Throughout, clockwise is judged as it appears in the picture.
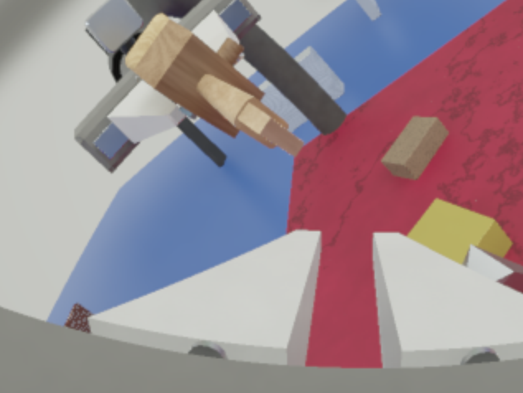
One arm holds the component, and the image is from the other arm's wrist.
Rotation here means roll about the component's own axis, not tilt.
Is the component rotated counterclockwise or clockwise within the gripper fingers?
Counterclockwise
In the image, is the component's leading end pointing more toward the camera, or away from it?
Toward
